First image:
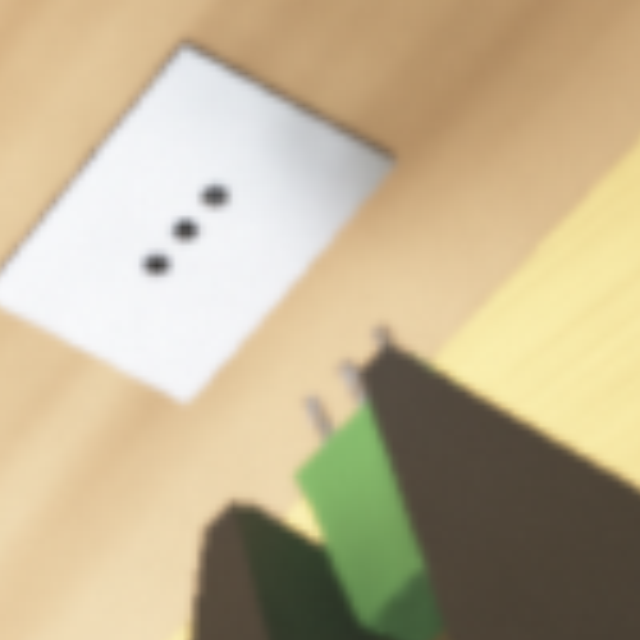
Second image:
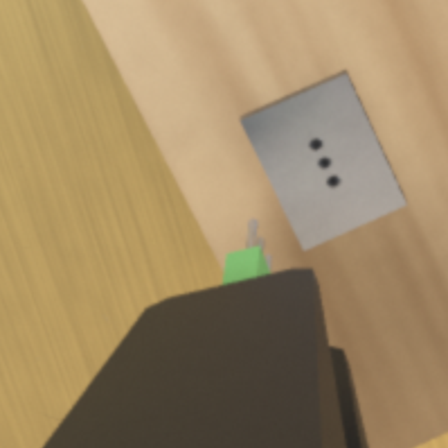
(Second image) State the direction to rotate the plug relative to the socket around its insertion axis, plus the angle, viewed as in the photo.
counterclockwise, 7°
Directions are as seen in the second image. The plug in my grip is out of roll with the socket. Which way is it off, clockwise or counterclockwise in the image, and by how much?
Clockwise, by 7°.
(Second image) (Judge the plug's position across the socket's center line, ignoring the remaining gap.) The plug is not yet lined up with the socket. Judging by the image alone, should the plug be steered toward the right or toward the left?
Toward the right
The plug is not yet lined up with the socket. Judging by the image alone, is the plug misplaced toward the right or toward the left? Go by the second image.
Toward the left
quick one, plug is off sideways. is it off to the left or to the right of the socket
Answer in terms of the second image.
to the left
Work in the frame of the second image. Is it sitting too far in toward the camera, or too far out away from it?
Too far out away from it
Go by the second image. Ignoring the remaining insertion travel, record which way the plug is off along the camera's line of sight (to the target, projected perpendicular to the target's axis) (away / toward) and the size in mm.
Away, 4.1 mm
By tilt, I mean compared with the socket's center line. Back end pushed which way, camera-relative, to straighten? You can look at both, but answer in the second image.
Toward the camera.
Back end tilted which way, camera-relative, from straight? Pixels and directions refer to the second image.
Away from the camera.
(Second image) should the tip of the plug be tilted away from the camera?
yes
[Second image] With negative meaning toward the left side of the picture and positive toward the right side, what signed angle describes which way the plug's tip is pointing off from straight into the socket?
+6°
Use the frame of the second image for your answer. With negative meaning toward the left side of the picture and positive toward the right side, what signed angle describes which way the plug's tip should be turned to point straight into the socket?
-6°
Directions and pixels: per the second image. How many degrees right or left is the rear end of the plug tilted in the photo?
6° left.
